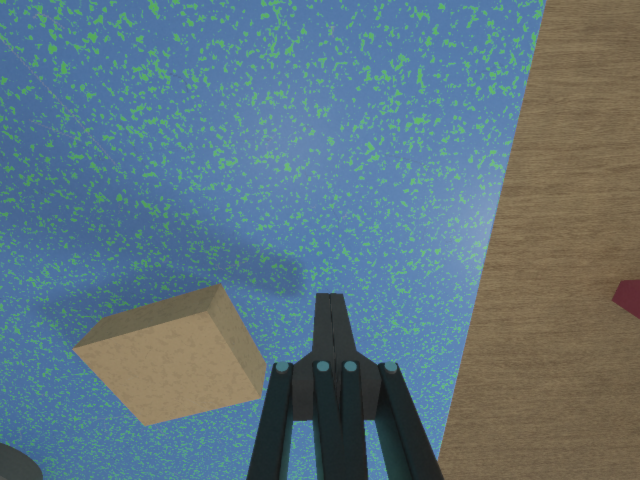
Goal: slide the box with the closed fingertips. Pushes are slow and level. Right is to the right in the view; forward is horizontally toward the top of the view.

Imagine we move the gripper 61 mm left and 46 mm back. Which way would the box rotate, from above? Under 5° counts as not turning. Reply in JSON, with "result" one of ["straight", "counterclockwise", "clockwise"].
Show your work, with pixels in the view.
The push goes from [328, 310] to [227, 372].
In the view, it goes mostly left.
The center of mass is at [181, 357]. Projected to the push's height, it's at [177, 365].
The push's line passes below the center of mass.
Pushing left, below the center of mass, turns it clockwise.
Answer: {"result": "clockwise"}
